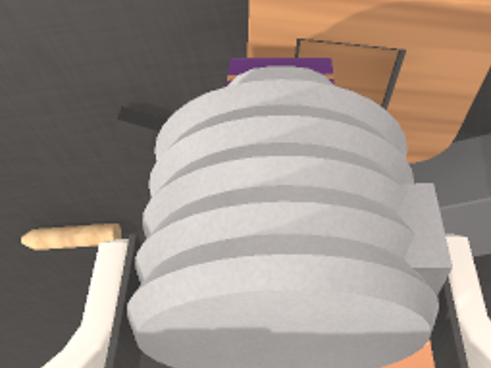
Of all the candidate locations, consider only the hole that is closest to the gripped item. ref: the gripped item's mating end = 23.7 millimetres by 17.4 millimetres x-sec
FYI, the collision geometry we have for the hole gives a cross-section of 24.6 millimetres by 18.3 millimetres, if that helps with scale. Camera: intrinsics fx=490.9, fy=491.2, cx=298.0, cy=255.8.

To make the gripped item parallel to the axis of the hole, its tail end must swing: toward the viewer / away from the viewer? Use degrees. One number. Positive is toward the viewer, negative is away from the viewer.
2.8
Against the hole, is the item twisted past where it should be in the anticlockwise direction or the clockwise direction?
anticlockwise
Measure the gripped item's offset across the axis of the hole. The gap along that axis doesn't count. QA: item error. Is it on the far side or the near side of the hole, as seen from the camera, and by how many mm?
Near side, 2.4 mm
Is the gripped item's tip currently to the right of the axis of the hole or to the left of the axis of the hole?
Left
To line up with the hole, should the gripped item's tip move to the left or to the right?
Right
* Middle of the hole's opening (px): (344, 80)
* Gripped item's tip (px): (281, 86)
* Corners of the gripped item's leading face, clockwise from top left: (232, 58), (328, 57), (324, 112), (238, 113)
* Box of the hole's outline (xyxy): [292, 42, 401, 113]
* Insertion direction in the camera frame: [-0.01, -0.82, 0.57]
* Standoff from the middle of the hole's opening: 0.0042 m
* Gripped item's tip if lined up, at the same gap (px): (345, 90)
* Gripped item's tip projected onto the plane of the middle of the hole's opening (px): (281, 76)
